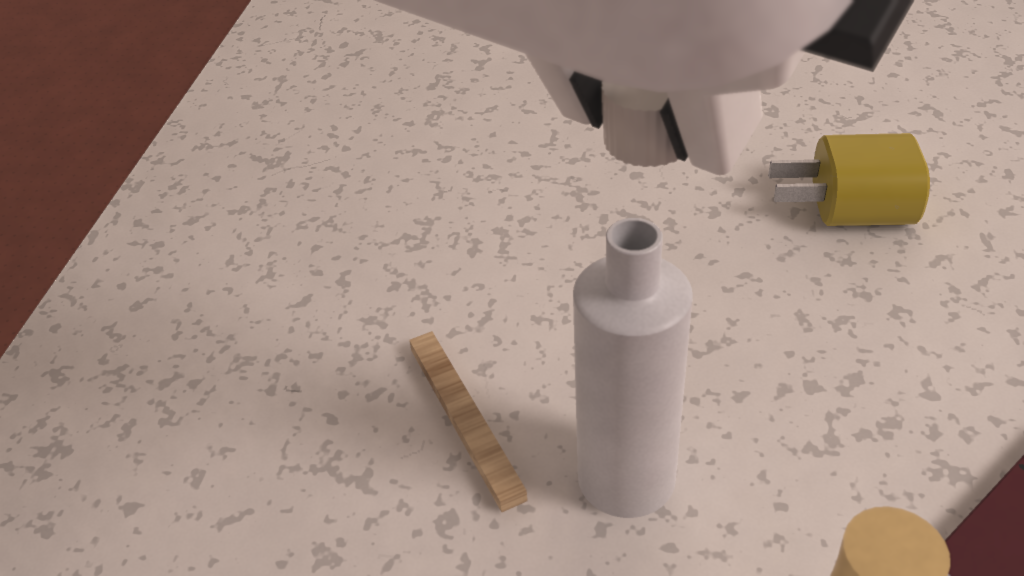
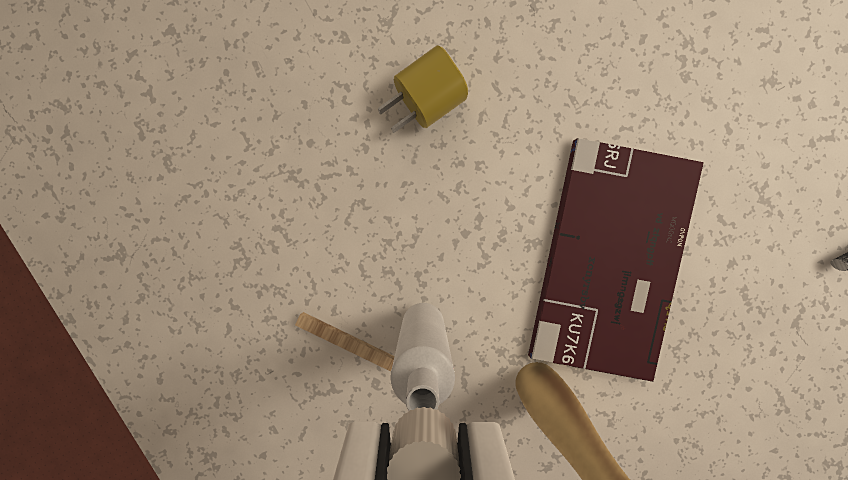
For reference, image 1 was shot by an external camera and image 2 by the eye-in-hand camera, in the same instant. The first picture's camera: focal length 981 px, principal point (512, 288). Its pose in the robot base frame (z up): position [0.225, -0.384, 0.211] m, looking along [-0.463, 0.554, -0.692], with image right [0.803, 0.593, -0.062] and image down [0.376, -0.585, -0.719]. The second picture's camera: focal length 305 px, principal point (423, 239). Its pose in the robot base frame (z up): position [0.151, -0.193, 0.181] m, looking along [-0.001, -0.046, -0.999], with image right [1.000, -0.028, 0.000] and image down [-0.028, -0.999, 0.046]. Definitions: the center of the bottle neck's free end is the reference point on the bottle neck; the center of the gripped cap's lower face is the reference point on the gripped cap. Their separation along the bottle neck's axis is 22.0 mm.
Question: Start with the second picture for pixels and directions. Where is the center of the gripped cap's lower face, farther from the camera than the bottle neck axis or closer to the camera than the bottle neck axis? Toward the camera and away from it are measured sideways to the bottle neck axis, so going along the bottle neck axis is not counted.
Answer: closer

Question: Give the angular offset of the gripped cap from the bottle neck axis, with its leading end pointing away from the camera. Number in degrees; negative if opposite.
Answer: -2

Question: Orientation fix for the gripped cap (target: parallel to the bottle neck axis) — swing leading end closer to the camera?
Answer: no

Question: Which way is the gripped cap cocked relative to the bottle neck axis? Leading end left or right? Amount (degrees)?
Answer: 1° right
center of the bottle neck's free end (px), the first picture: (634, 235)
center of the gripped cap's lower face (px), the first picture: (649, 138)
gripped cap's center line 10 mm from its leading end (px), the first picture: (649, 94)
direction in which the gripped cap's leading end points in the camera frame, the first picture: [0.10, 0.71, 0.70]
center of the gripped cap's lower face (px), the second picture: (424, 437)
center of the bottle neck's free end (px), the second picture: (422, 401)
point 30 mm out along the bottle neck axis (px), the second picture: (422, 473)
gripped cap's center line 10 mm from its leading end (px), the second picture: (423, 468)
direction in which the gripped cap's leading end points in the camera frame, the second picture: [0.02, -0.08, 1.00]
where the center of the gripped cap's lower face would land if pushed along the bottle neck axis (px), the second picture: (424, 392)
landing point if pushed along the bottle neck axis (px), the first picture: (645, 227)
